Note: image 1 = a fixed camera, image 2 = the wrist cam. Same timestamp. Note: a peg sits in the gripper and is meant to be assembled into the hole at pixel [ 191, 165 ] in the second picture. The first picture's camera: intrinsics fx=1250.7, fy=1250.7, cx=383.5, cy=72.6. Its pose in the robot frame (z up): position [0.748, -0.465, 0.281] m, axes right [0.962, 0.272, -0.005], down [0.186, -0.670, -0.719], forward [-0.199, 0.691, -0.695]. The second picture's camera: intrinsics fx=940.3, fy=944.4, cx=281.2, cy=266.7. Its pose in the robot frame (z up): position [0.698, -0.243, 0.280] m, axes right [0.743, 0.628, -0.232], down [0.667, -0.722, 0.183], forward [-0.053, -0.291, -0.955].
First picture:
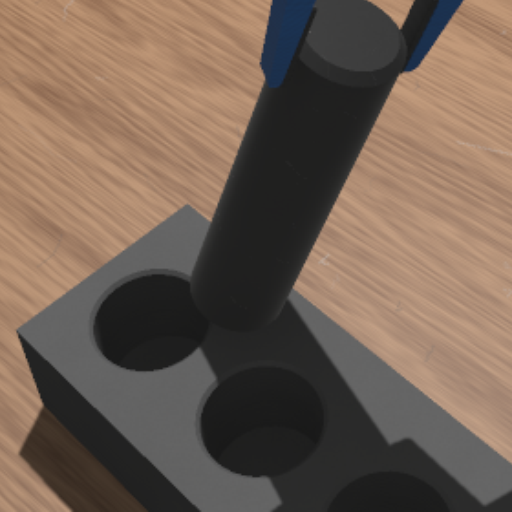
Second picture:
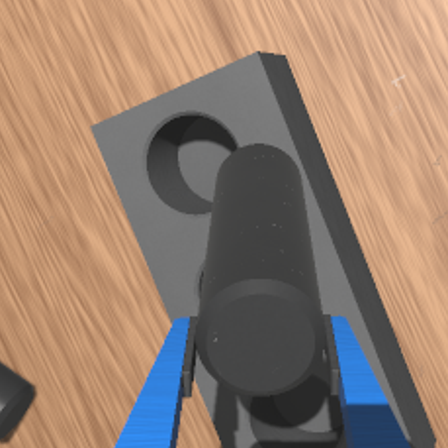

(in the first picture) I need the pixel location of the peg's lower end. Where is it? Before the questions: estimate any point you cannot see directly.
(236, 292)

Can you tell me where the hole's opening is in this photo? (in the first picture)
(151, 318)

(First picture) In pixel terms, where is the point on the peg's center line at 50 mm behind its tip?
(289, 171)

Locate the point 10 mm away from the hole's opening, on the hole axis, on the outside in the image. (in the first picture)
(145, 293)

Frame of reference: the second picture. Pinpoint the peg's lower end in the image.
(259, 183)

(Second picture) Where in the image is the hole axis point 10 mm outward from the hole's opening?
(179, 168)

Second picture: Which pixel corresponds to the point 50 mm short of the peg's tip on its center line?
(259, 251)

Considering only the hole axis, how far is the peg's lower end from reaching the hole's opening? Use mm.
4.2 mm

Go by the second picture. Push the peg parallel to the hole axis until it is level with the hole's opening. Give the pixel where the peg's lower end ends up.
(262, 182)

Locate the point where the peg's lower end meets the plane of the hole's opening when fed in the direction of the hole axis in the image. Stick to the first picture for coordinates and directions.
(237, 302)

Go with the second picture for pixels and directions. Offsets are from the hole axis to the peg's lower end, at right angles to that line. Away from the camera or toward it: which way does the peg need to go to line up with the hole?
away

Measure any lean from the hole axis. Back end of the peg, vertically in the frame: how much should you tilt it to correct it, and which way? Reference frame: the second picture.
15°, up

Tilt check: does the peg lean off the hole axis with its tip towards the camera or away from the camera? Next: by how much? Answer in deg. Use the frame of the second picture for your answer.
Away, 11 deg

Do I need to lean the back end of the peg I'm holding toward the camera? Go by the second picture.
No.
